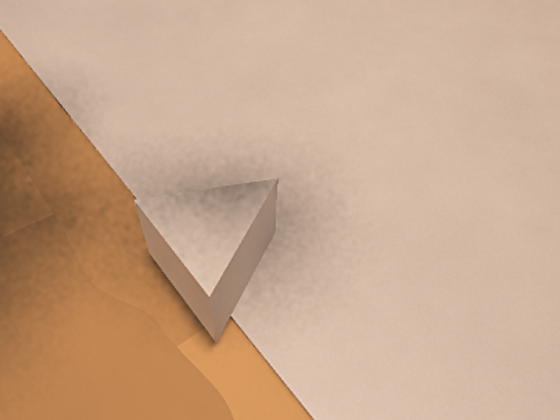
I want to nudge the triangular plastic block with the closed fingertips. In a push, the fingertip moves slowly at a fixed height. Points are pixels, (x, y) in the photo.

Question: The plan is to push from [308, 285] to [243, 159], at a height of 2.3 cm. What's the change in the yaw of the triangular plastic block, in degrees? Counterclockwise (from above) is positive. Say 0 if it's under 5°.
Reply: 38
